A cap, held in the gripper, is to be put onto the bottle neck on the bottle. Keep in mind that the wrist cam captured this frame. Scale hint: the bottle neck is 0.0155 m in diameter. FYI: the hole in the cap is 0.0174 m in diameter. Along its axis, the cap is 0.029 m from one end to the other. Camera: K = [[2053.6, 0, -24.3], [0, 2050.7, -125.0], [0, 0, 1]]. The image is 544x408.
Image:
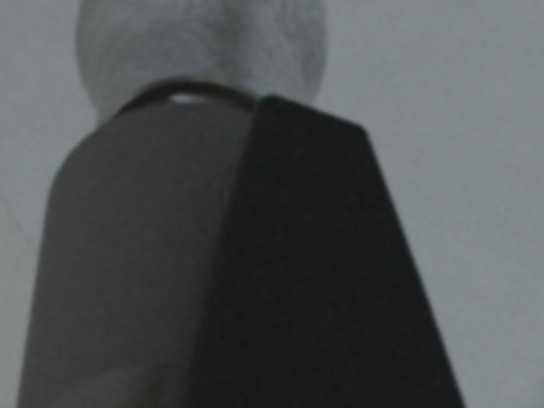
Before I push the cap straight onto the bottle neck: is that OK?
Yes. It's lined up and straight, so push it straight on.
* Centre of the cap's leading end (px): (190, 225)
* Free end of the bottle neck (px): (195, 168)
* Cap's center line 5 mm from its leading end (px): (188, 266)
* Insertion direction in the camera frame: [0.12, -0.40, 0.91]
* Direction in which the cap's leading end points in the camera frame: [0.11, -0.41, 0.91]
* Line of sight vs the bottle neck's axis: 32°
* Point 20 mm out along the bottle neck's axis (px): (188, 331)
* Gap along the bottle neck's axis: 7.4 mm
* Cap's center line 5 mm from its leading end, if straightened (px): (188, 266)
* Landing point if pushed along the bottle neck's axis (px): (192, 170)
